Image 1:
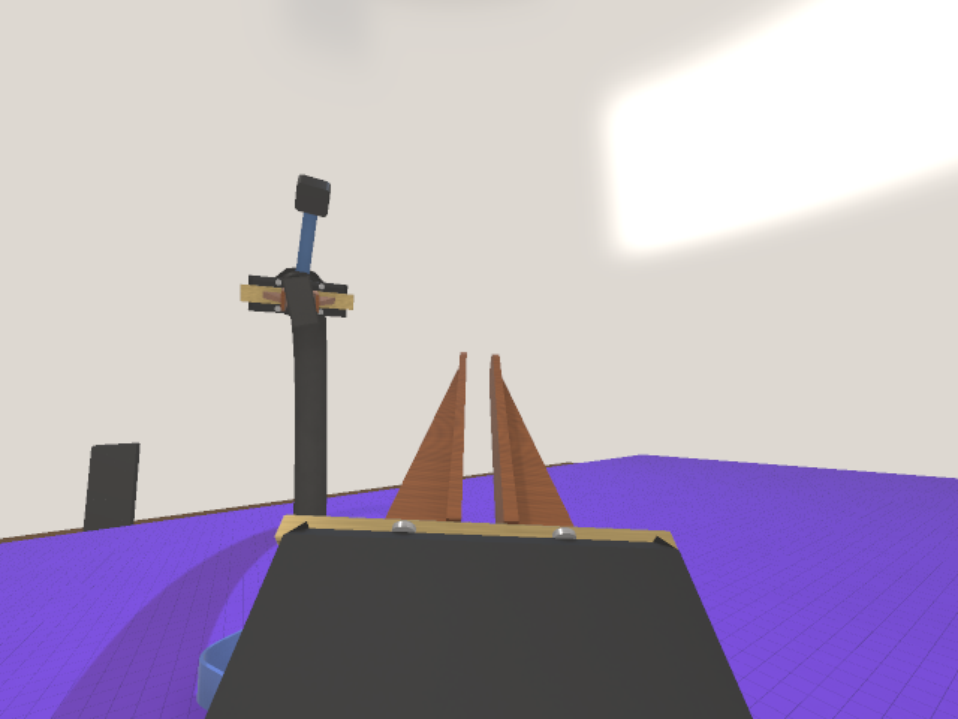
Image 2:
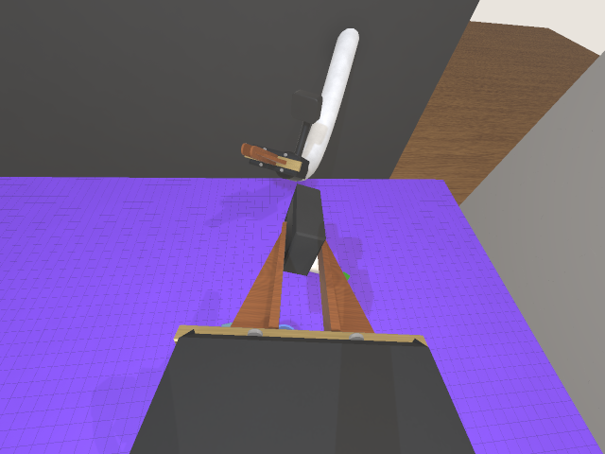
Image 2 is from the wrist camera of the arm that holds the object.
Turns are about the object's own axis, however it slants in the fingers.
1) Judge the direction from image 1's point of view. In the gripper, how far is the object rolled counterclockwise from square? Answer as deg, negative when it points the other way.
13
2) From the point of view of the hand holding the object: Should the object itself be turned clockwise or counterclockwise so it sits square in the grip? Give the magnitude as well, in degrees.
counterclockwise, 13 degrees
